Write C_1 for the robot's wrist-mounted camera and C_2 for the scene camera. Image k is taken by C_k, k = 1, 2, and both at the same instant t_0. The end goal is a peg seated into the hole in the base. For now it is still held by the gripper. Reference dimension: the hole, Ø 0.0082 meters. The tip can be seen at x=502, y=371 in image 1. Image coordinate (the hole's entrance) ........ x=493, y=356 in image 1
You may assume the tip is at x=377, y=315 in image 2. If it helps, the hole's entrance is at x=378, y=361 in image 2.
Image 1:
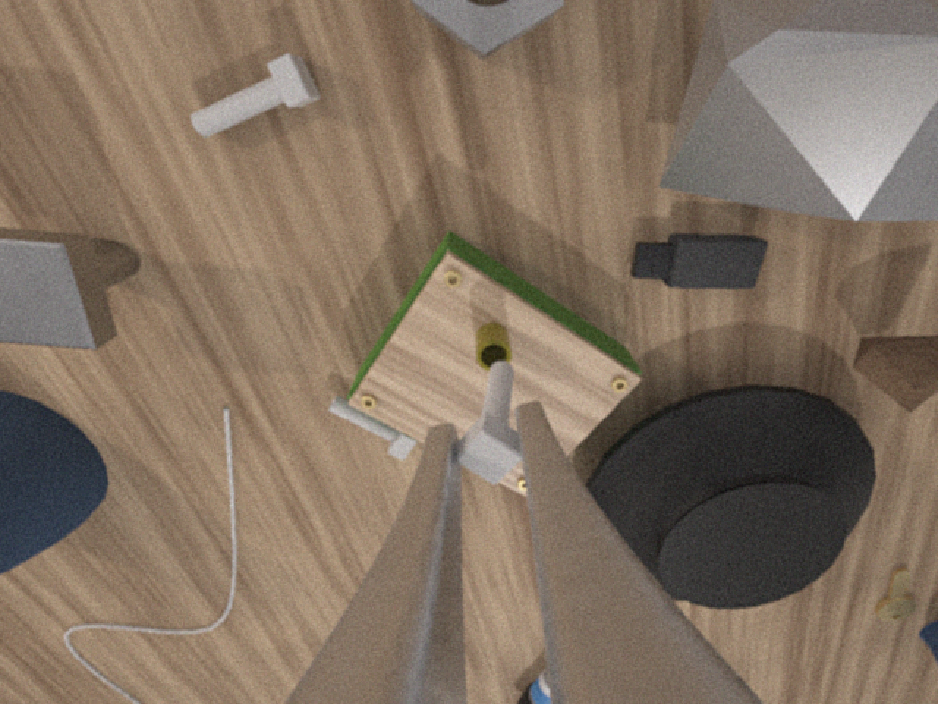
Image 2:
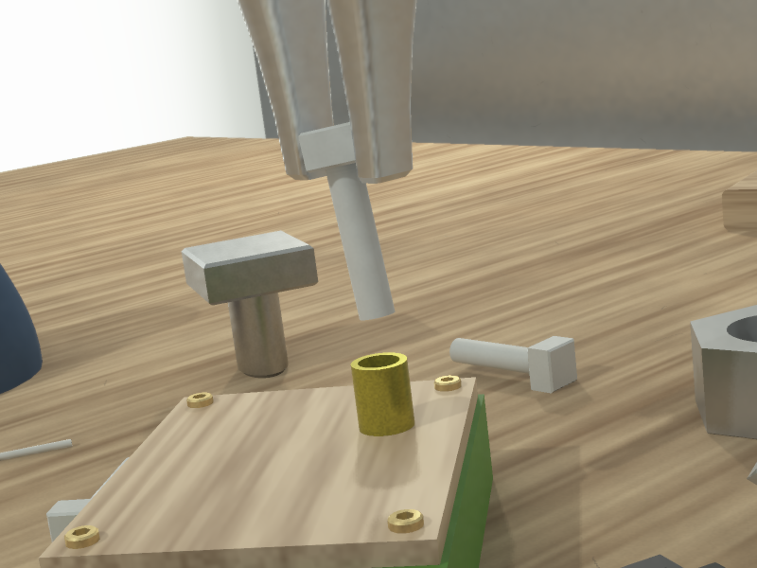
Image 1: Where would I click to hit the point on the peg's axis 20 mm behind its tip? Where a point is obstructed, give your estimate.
x=495, y=414
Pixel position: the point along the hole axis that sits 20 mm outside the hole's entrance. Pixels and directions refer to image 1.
x=497, y=391
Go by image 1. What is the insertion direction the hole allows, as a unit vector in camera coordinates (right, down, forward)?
[0.00, -0.46, 0.89]
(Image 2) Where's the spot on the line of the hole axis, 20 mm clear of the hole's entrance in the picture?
x=366, y=260
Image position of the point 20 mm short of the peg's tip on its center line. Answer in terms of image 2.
x=353, y=212
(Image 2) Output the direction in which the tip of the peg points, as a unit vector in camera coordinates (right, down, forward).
[0.22, 0.97, 0.11]
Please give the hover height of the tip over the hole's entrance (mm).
9.5
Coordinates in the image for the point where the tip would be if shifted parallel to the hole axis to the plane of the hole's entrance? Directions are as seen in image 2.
x=383, y=363
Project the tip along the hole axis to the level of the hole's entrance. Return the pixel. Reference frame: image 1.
x=500, y=356
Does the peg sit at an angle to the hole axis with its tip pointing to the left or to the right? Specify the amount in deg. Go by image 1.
8.4 degrees right
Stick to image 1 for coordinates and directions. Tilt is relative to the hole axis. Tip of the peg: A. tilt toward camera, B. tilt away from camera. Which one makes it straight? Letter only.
B
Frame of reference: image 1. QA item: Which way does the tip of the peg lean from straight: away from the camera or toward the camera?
The tip leans 1.7° toward the camera.
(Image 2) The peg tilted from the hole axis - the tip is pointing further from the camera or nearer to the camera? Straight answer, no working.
Nearer
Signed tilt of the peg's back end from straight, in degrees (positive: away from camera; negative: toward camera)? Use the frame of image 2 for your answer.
+6.4°
